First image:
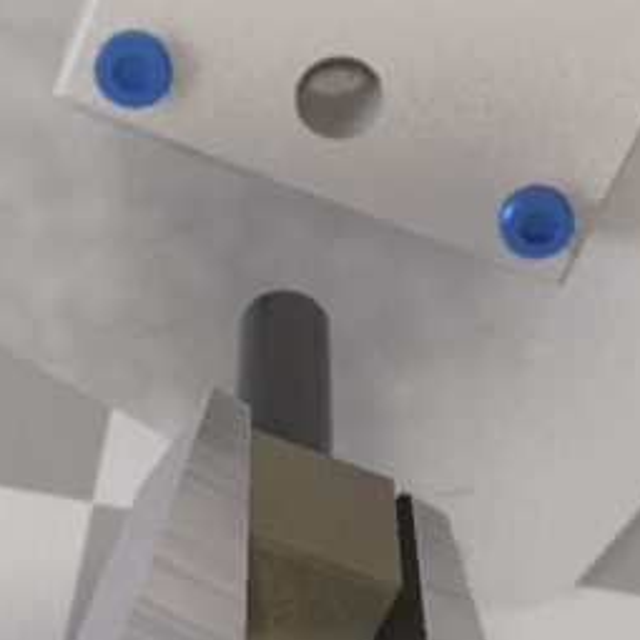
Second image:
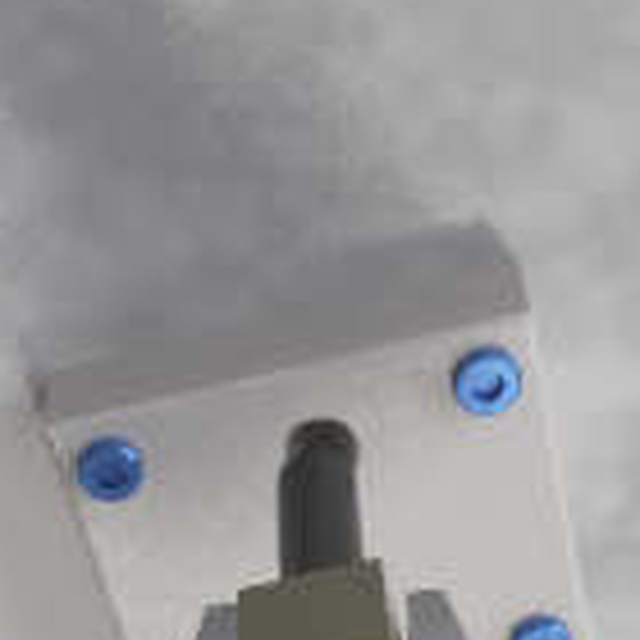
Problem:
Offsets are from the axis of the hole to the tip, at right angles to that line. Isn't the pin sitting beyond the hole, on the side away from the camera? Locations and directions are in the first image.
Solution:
Yes
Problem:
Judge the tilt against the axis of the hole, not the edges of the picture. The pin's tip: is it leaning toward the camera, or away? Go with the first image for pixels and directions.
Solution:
toward
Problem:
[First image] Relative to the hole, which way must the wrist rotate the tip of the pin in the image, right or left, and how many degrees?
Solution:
Left, 2 degrees
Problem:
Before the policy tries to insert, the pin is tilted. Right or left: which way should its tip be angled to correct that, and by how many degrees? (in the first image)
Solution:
Left, 2 degrees
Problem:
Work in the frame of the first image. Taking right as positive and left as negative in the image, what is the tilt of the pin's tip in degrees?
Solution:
2°
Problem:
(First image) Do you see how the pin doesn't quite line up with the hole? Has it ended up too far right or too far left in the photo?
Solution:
It's ended up too far left.
